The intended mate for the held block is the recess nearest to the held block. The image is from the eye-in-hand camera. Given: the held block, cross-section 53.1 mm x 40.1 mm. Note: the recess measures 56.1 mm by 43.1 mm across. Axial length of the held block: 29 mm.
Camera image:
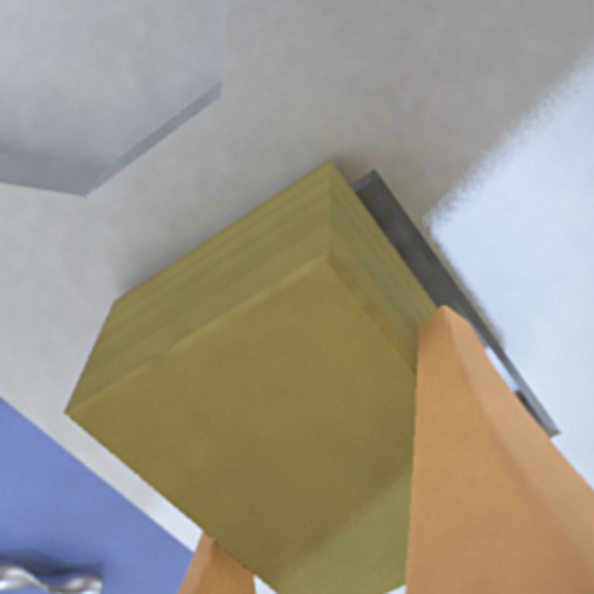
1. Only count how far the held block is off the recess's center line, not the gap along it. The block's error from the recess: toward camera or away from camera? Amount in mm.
Toward camera, 6.8 mm.

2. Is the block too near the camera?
Yes

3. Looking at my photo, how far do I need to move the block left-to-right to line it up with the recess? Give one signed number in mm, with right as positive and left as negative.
+5.9 mm

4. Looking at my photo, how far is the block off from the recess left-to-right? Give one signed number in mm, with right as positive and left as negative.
-5.9 mm

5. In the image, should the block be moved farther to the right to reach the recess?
Yes

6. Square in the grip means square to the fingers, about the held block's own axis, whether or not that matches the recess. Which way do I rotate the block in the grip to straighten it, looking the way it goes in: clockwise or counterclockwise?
counterclockwise

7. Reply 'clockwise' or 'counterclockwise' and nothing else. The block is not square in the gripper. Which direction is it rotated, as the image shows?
clockwise
